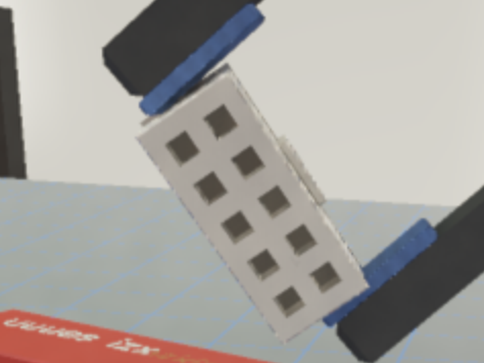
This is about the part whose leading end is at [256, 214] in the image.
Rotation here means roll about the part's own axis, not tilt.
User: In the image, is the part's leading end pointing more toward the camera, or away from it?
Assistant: toward

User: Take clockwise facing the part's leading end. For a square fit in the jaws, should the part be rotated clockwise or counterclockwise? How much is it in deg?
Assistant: counterclockwise, 7 degrees
